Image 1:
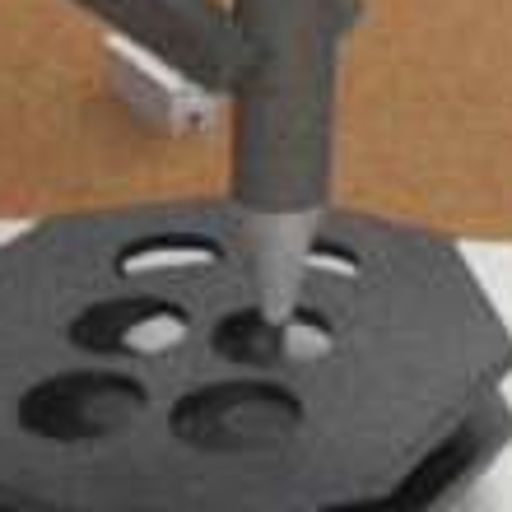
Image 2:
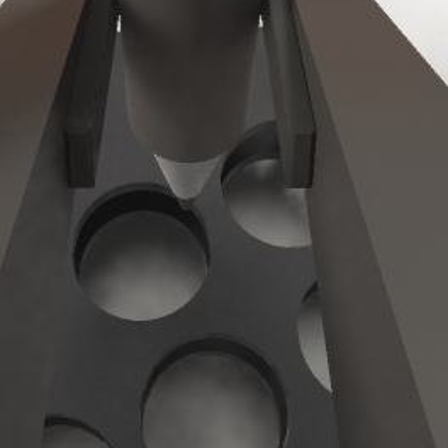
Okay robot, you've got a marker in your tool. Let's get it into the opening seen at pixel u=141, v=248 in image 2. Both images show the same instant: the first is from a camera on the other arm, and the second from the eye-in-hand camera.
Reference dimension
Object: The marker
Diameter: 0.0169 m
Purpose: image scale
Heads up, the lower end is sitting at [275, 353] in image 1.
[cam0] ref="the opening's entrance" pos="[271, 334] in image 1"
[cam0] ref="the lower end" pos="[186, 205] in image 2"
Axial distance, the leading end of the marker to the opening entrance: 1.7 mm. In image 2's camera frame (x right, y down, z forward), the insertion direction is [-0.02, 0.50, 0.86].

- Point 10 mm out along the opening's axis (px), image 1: [268, 286]
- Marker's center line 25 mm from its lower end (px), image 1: [278, 231]
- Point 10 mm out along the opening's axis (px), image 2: [140, 230]
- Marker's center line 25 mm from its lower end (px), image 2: [187, 135]
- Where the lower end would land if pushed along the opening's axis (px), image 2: [186, 208]
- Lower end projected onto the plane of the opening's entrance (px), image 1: [275, 361]
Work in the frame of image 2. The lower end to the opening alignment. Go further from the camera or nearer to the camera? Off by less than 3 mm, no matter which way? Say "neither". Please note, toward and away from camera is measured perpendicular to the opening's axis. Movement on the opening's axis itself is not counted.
Nearer
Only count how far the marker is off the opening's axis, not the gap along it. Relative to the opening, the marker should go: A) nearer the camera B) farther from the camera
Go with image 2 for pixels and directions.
A
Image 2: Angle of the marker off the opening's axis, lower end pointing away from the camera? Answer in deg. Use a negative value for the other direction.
-5.6
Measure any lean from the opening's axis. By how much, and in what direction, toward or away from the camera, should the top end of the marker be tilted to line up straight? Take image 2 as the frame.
5.6° toward the camera
